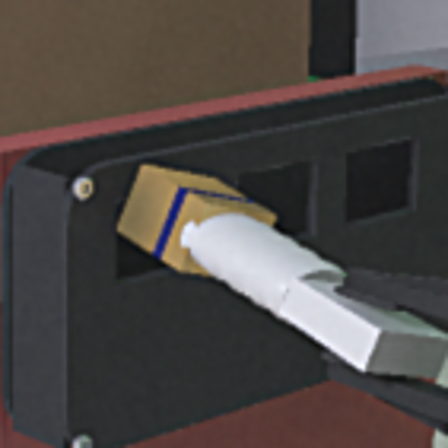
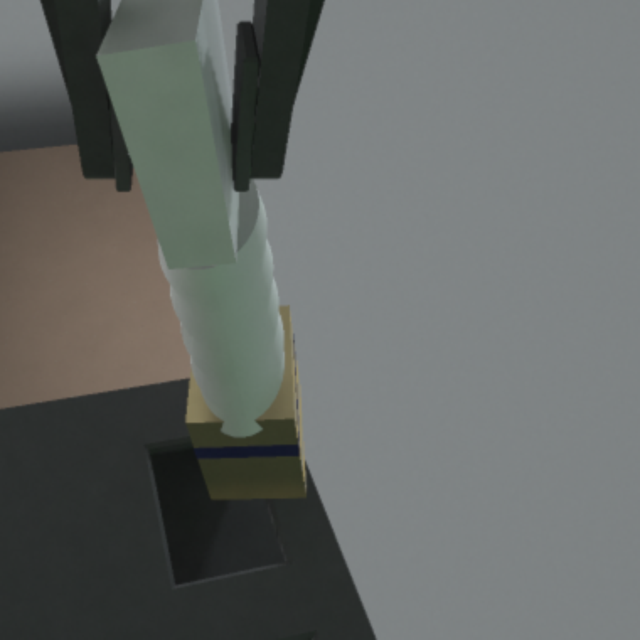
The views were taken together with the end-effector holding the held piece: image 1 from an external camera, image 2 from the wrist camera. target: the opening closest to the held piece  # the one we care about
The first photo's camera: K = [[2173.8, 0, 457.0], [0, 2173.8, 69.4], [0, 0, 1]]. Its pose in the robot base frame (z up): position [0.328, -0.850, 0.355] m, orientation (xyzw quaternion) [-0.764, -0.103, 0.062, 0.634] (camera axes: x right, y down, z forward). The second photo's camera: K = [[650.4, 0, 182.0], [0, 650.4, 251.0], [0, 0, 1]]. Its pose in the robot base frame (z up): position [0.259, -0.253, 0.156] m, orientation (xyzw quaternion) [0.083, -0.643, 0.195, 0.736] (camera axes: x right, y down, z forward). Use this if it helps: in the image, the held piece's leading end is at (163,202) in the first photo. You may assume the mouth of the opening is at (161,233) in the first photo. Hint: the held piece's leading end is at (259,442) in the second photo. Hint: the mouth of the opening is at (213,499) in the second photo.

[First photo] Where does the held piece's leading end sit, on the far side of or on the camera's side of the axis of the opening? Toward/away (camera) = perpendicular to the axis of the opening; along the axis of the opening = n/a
Camera's side

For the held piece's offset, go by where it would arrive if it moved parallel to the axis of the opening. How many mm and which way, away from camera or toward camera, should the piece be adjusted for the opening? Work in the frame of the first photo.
11.1 mm away from the camera.

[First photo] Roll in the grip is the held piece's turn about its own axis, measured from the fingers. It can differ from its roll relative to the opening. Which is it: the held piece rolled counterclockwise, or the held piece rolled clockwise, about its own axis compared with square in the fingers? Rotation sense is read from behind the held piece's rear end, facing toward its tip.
Clockwise

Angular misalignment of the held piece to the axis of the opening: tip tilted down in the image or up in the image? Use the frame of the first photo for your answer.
Up

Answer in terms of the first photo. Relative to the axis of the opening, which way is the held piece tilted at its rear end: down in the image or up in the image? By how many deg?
Down, 12°

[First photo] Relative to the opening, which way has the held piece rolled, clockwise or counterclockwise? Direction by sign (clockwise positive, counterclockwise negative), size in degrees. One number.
+17
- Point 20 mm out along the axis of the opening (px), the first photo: (206,246)
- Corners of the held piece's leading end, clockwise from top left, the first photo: (141,165), (208,177), (184,237), (117,227)
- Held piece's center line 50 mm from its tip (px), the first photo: (274,271)
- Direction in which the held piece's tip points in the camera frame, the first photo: [-0.71, -0.35, 0.62]
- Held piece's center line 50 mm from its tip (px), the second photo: (225,291)
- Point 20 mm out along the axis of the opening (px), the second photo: (216,450)
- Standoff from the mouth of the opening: 8.7 mm
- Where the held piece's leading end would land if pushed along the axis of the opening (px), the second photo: (256,463)
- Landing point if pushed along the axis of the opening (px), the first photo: (143,196)
